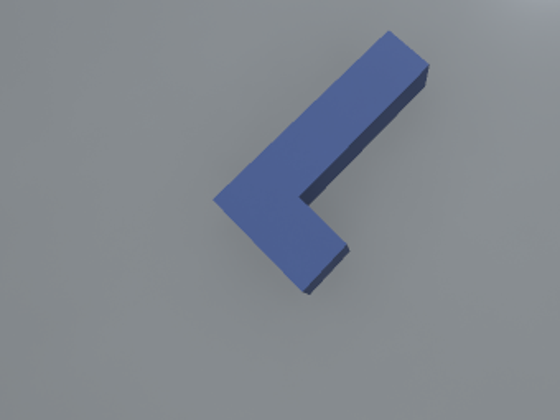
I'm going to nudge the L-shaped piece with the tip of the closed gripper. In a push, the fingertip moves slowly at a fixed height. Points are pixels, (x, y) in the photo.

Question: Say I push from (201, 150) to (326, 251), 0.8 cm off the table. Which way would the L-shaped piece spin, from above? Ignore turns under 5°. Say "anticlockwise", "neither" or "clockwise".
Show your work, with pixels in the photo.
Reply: In the photo, it goes mostly right.
The center of mass is at (323, 159).
The push's line passes below the center of mass.
Pushing right, below the center of mass, turns it counterclockwise.
Answer: anticlockwise
